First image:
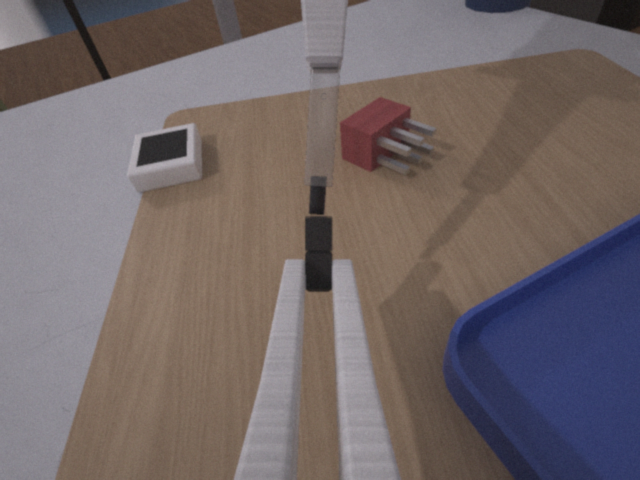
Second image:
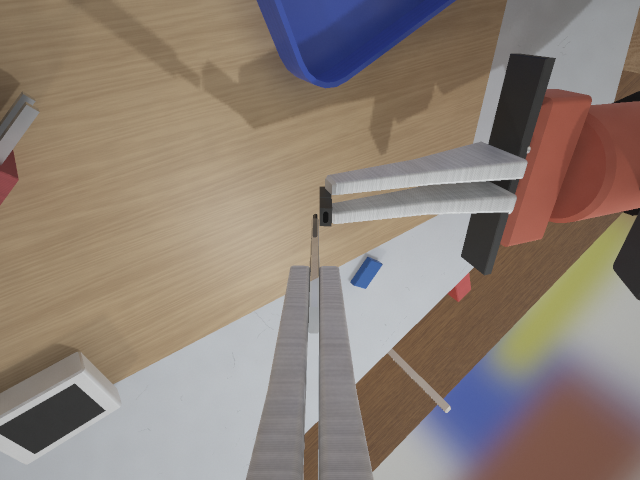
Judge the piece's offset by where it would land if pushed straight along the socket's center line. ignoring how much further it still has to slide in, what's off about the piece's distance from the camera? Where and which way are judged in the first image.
it's too far
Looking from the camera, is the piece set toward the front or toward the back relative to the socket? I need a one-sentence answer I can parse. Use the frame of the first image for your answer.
It is set toward the back.
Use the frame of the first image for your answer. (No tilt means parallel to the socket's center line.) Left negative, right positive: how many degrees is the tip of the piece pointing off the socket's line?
-4°
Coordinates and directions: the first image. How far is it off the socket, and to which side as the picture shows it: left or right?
1 mm to the left
